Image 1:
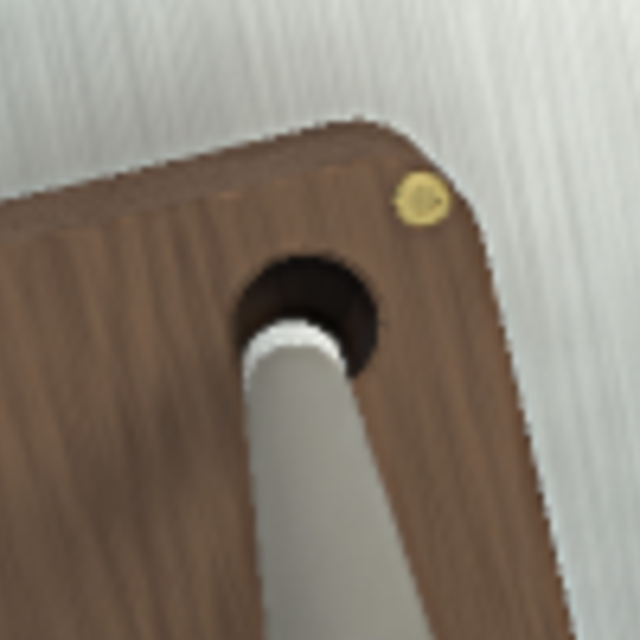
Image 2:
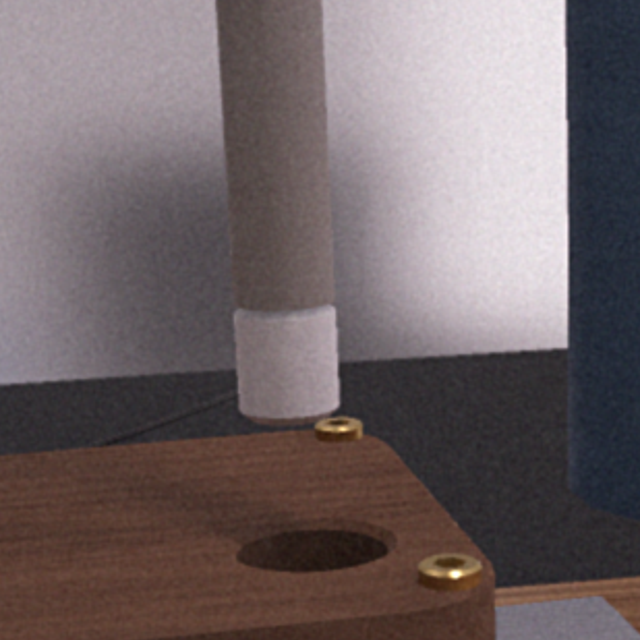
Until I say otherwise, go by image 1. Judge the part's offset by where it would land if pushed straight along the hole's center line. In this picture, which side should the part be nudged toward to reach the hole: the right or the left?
It should be nudged toward the right.

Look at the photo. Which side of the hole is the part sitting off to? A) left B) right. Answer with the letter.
A

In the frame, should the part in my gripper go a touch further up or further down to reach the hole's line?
up
